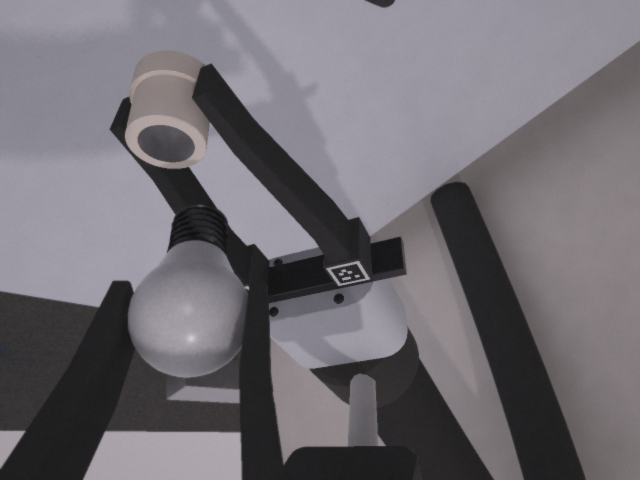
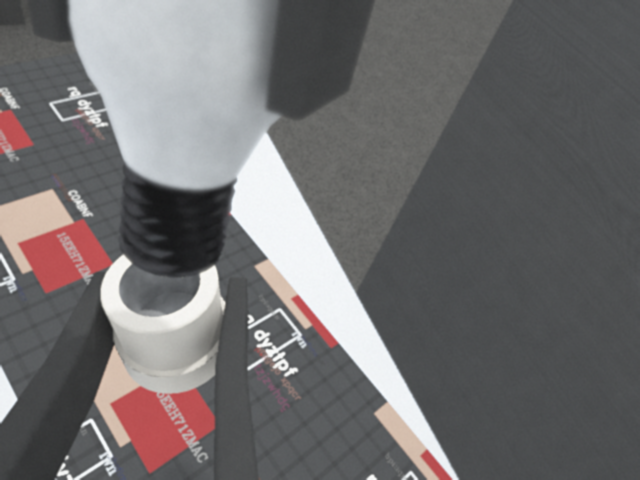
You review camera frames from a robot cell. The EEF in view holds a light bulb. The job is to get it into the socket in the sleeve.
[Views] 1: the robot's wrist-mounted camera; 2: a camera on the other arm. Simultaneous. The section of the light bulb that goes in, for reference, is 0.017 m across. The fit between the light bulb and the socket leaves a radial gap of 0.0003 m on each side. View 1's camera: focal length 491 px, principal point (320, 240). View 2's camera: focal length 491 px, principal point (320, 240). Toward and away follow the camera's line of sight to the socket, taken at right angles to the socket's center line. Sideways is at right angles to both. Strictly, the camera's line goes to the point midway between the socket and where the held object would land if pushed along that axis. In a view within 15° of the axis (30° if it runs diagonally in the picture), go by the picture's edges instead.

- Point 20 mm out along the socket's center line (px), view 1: (158, 195)

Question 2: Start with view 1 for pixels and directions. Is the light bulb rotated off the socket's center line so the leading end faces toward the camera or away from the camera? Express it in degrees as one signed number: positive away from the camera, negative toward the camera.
+18

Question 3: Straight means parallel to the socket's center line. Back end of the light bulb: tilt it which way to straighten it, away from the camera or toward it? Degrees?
Away from the camera, 18°
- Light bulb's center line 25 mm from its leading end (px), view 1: (194, 284)
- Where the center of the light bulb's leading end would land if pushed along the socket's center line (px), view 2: (191, 326)
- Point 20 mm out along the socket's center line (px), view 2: (142, 222)
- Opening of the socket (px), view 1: (166, 144)
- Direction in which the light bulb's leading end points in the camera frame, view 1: [-0.11, -0.66, 0.74]
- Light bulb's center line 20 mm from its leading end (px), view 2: (185, 139)
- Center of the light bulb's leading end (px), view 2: (172, 246)
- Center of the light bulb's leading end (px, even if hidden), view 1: (201, 224)
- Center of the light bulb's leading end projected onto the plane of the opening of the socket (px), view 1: (208, 156)

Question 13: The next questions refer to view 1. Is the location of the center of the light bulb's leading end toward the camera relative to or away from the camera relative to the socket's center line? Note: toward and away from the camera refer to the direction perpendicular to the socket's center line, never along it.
Away

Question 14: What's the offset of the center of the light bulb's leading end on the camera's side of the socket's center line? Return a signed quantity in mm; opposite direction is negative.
-2.5

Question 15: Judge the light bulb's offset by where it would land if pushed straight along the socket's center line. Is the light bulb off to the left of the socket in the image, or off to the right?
It's off to the right.
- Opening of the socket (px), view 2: (160, 282)
